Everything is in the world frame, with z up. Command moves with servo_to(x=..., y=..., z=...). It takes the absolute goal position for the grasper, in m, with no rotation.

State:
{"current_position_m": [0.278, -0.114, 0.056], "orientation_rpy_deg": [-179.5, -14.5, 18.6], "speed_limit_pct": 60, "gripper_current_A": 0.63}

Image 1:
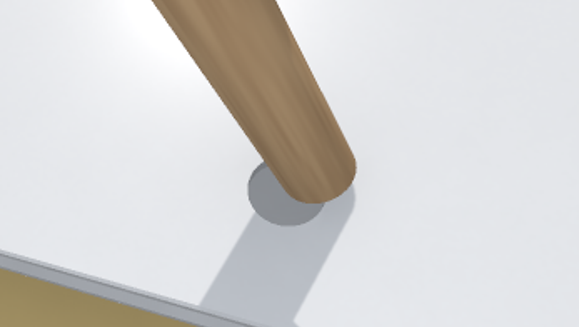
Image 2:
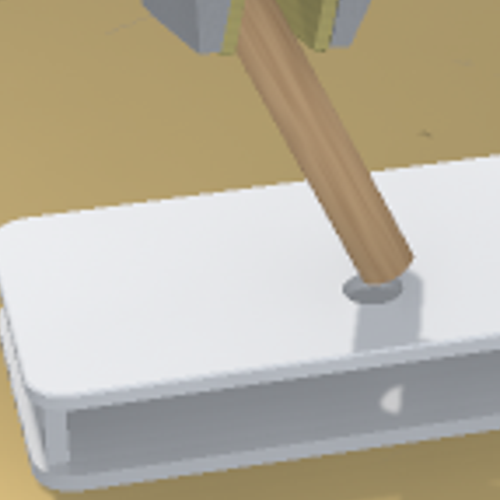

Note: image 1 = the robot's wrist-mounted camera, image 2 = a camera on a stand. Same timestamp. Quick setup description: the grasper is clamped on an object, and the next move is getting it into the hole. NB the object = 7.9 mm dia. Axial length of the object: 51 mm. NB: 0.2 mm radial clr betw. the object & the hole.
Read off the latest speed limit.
60%
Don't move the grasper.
servo_to(x=0.278, y=-0.114, z=0.056)
